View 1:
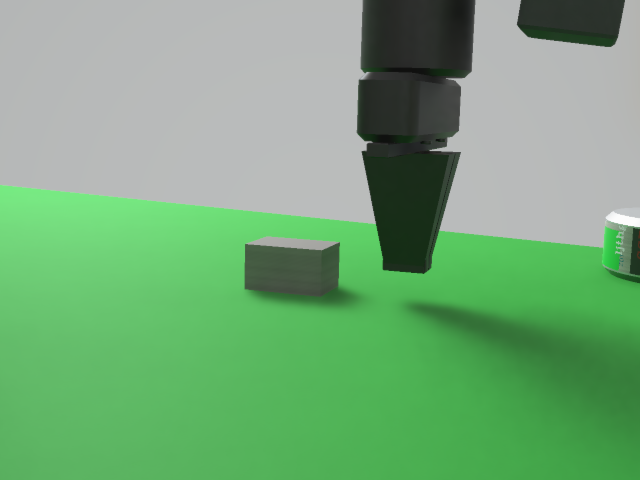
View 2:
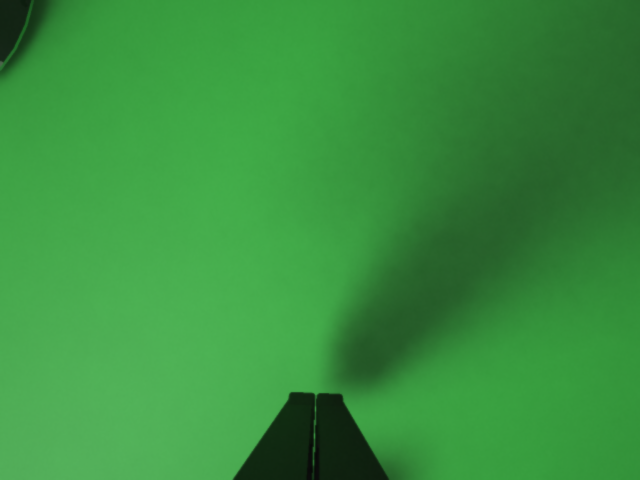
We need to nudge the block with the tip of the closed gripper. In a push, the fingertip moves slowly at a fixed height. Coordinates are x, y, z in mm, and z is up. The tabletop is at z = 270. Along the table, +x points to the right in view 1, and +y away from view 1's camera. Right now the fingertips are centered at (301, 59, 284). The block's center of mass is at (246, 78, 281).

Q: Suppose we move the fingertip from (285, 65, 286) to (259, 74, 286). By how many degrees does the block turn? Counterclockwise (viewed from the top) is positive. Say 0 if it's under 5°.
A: 0
